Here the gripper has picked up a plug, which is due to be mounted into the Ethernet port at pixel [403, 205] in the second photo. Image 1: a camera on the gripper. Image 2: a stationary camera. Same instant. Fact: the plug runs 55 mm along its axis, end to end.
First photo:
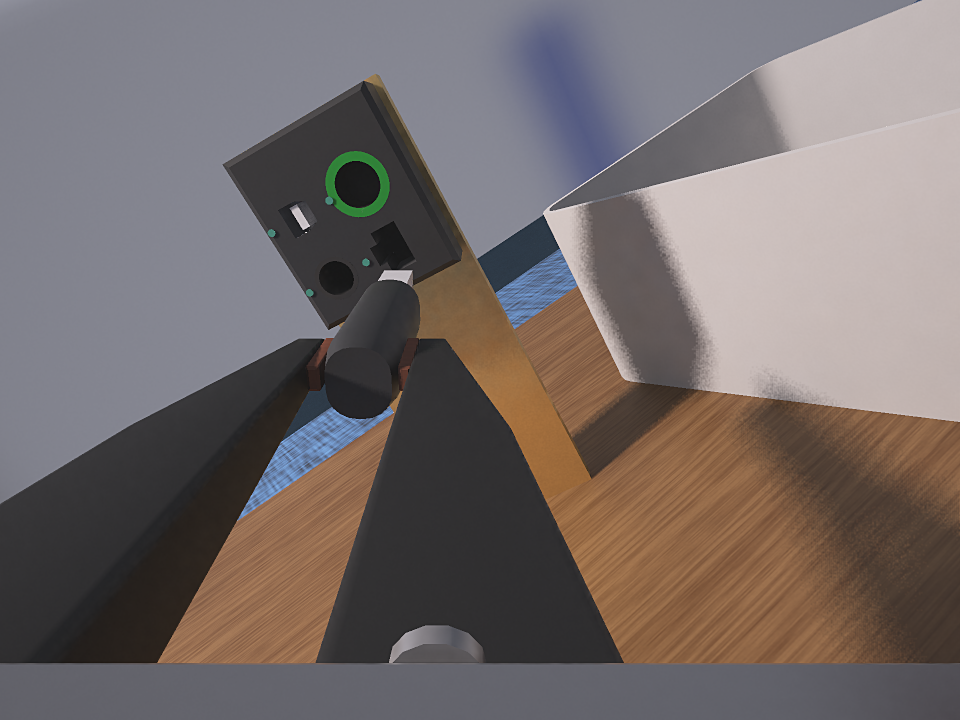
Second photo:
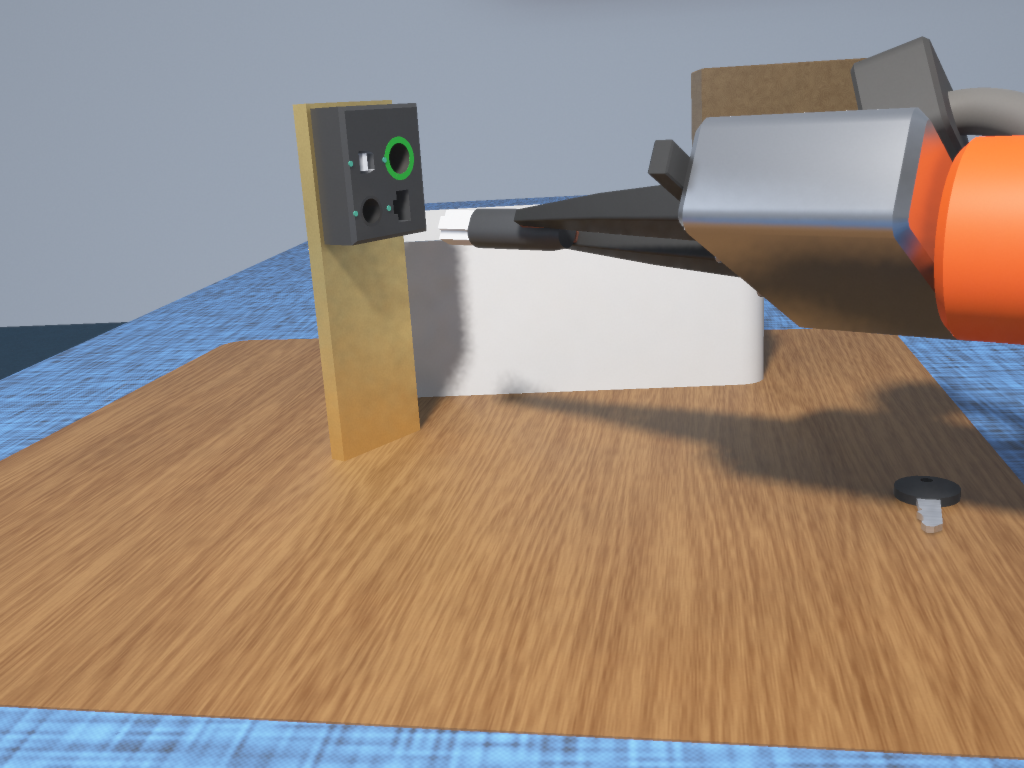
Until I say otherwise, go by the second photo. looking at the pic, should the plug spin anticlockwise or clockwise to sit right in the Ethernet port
anticlockwise
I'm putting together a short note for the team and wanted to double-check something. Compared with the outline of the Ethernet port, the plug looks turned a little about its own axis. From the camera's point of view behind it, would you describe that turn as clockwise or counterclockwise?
Clockwise
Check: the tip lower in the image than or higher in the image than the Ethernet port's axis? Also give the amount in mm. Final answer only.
Lower, 7.9 mm
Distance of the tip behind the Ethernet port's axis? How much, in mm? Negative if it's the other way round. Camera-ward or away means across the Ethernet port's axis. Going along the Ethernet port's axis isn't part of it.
1.2
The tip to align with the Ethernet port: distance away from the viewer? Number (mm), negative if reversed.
-1.2
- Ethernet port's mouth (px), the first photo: x=393, y=247
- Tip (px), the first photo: x=399, y=293
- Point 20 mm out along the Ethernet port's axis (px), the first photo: x=382, y=263
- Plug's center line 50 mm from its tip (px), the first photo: x=364, y=371
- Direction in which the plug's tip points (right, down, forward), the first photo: [0.00, -0.35, 0.94]
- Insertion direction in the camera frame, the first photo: [0.00, -0.35, 0.94]
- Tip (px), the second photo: x=447, y=227
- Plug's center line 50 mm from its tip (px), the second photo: x=554, y=230
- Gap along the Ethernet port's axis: 21.9 mm
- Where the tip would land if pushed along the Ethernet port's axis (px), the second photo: x=405, y=226
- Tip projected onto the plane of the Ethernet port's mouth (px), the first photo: x=409, y=273
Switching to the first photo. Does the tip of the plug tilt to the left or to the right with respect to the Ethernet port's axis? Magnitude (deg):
0°
